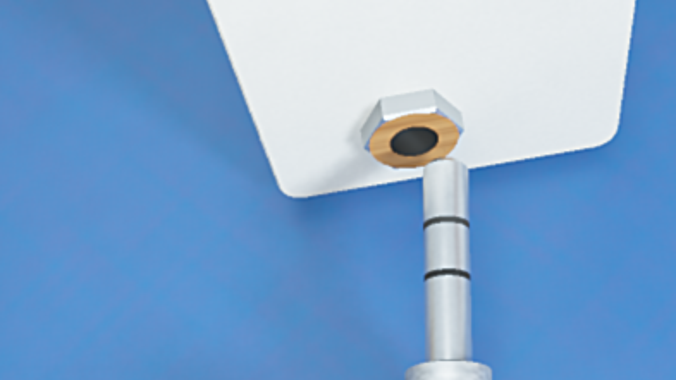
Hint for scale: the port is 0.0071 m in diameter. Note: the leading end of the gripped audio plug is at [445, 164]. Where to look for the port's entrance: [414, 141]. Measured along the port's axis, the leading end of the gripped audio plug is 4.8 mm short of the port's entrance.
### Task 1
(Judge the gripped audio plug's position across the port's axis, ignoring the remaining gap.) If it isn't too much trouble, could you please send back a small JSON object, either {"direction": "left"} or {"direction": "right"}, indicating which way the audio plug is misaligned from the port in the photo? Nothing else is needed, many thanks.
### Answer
{"direction": "right"}
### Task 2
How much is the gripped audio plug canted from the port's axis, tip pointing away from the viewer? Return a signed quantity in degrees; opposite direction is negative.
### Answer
-8
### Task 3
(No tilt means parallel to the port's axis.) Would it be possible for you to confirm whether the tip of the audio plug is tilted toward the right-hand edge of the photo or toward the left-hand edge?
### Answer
It is tilted toward the right-hand edge.
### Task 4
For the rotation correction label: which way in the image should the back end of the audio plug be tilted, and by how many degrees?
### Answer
Right, 8°
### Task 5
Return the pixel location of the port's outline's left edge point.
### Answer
[389, 146]
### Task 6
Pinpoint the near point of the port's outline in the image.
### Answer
[411, 126]
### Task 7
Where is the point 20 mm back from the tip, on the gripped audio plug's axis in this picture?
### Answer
[447, 301]
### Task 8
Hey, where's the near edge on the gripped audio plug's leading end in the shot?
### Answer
[444, 157]
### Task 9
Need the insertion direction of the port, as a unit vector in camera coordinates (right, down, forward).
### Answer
[-0.14, -0.93, 0.35]
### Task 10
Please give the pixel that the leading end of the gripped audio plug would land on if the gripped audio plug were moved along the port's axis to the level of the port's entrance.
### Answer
[440, 135]
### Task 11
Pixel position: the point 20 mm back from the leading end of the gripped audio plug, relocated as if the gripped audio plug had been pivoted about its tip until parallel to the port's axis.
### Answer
[467, 290]
